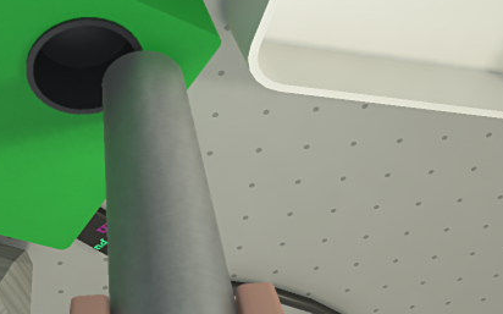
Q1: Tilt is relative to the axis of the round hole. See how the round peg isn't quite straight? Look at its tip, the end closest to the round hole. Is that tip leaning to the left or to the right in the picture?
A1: Right

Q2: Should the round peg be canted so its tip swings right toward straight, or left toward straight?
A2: Left

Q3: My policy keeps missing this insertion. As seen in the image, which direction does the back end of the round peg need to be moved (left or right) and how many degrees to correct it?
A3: Right, 3 degrees

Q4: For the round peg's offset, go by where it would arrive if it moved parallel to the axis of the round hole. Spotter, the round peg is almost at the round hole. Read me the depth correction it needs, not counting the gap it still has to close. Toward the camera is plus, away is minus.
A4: +6.2 mm

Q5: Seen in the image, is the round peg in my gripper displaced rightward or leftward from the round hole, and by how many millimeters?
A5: Rightward, 12.4 mm

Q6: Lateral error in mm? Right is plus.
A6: 12.4 mm

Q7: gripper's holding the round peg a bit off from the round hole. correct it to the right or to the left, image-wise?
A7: to the left
